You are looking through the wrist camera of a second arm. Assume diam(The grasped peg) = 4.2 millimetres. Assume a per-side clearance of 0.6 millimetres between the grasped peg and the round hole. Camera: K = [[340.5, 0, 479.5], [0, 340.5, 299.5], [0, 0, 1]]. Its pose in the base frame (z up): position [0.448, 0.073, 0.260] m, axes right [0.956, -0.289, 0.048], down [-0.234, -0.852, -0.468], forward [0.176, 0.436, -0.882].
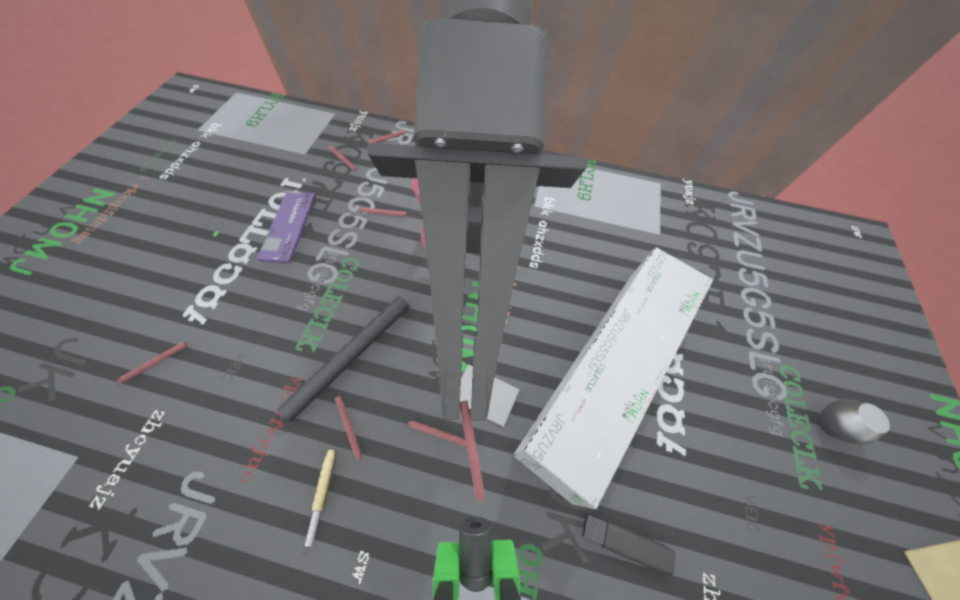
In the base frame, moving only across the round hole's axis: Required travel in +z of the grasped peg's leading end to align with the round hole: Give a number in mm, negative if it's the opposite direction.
-1.1
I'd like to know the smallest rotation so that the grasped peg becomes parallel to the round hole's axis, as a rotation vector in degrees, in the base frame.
[6, 2, -9]
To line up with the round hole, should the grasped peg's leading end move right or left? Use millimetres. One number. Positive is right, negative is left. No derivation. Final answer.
-2.8
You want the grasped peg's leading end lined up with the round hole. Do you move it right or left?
left
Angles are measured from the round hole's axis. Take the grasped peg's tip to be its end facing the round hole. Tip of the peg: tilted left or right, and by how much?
Right by 10°
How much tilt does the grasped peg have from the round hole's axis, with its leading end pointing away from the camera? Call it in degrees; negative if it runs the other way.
-5
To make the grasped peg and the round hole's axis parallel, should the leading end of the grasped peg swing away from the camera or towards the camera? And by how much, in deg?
away, 5°
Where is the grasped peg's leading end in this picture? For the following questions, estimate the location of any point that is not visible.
(481, 500)
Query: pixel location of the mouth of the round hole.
(475, 525)
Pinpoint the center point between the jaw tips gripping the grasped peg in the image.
(464, 417)
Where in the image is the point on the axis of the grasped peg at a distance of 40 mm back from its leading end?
(464, 409)
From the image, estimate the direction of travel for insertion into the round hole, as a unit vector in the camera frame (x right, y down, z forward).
[0.02, 0.99, -0.10]
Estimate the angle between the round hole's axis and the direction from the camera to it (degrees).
62°
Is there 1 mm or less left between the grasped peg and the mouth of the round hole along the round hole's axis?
no
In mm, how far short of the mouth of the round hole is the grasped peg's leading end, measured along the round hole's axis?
10.9 mm
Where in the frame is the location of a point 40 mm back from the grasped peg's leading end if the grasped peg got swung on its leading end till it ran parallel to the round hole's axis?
(479, 409)
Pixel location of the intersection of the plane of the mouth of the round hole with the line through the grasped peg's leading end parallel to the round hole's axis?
(481, 526)
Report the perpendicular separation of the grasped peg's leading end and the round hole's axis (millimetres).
3.0 mm
